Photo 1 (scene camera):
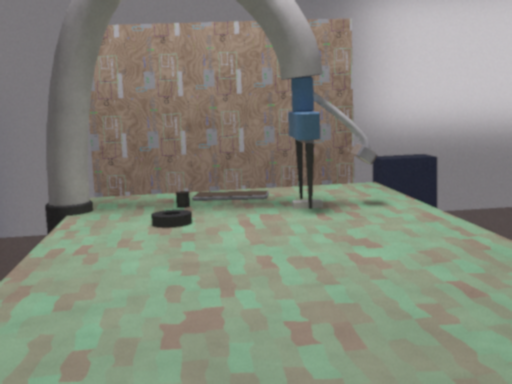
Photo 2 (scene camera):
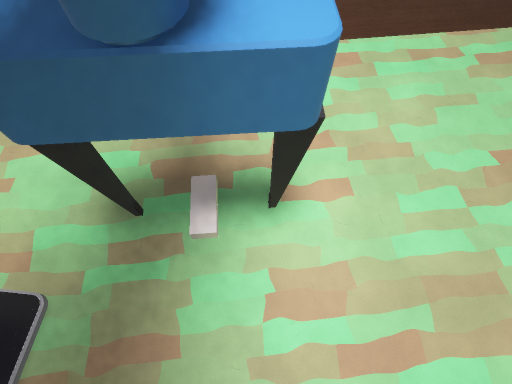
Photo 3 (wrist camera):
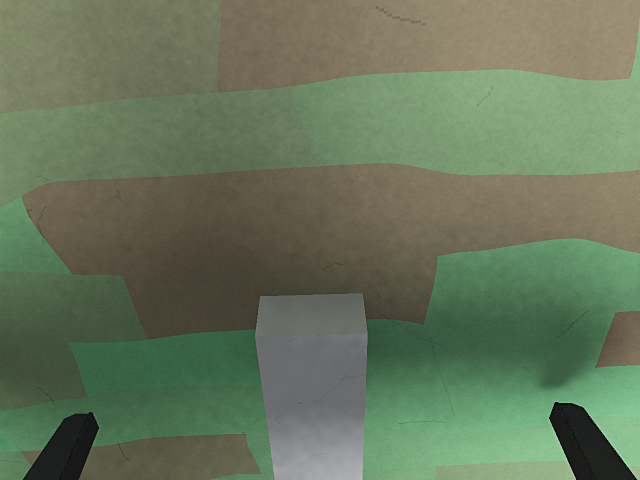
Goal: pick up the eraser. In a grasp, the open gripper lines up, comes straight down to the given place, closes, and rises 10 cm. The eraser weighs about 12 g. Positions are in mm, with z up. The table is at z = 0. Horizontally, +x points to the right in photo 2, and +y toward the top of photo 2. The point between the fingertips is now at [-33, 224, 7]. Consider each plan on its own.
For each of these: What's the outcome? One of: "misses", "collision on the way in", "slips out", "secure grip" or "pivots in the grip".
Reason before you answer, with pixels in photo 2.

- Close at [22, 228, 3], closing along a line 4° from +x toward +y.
Open fingertips: [208, 211] and [330, 202]
Their height above the table: 3 mm
Way in: a finger hits the eraser at [206, 210].
Answer: collision on the way in

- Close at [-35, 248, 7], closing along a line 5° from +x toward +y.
Open fingertips: [146, 189] and [266, 179]
Their height above the table: 7 mm
Way in: clear.
The fingers overlap it by 5 mm from their tips.
Width at the pads: 21 mm
Once gripped, the pads press on it head-on.
Weight: about 12 g
Center of mass: [204, 205], 21 mm horizontally from the middle of where it's gripped
The pads can hold that.
Answer: secure grip

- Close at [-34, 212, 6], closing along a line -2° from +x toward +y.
Open fingertips: [141, 220] and [267, 225]
Their height above the table: 6 mm
Way in: clear.
The fingers overlap it by 6 mm from their tips.
Width at the pads: 22 mm
Once gripped, the pads press on it about 5° from head-on.
Weight: about 12 g
Center of mass: [204, 205], 16 mm horizontally from the middle of where it's gripped
The pads can hold that.
Answer: secure grip
